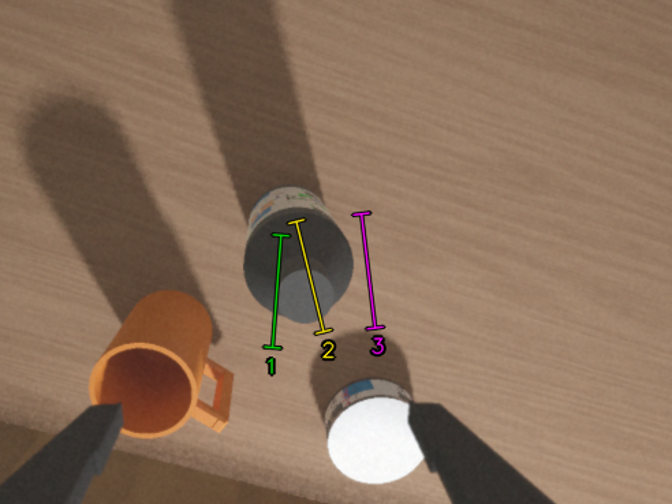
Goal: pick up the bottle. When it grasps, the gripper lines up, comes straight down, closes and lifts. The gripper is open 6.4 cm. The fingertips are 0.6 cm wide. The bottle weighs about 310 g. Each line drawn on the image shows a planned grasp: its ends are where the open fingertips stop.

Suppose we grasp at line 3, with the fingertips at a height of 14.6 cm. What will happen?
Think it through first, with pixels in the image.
Open fingertips: (361, 213) and (375, 327)
Way in: clear.
Between the pads: nothing. They close 1.9 cm to the side of it.
Answer: The fingers miss it, and close on air.
